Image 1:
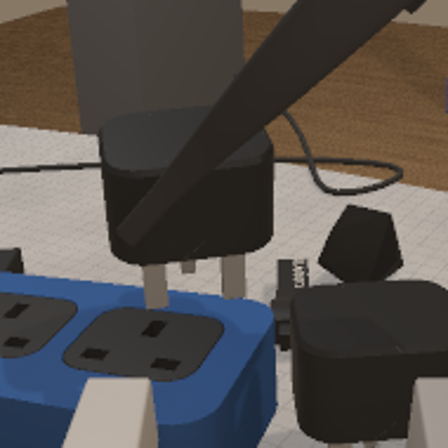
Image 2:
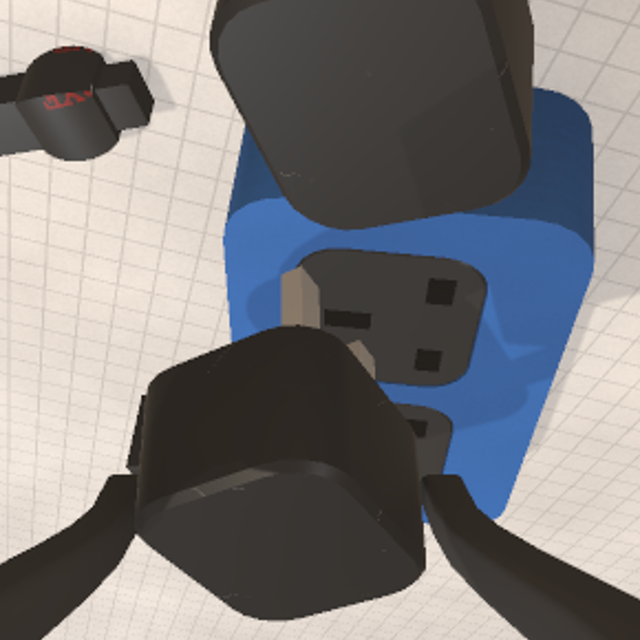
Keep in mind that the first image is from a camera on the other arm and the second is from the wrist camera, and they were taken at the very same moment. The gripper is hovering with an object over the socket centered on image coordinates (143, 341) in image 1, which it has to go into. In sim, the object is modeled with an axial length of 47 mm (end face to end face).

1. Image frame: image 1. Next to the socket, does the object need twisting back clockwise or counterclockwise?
clockwise
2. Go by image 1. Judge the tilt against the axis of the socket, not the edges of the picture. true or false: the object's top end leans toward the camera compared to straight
true
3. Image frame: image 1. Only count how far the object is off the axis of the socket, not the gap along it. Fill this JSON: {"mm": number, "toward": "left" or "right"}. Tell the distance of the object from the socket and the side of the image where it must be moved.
{"mm": 15.4, "toward": "left"}
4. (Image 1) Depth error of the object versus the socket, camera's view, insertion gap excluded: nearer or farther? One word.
farther
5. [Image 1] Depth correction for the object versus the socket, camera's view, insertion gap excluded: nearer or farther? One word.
nearer
